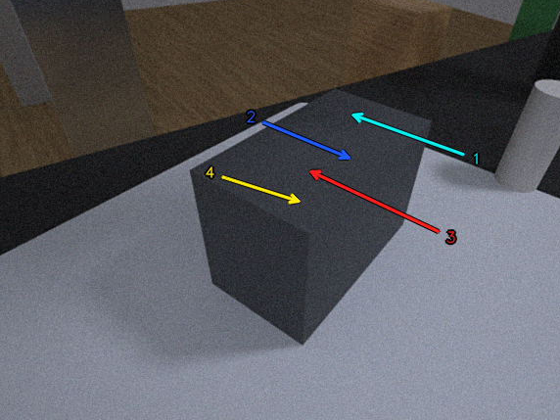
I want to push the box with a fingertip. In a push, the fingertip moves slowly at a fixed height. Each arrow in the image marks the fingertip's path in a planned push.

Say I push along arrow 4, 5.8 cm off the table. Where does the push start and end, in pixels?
From (223, 177) to (298, 201)

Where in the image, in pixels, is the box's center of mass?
(320, 203)

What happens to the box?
It slides, and turns counterclockwise by about 30° (seen from above).
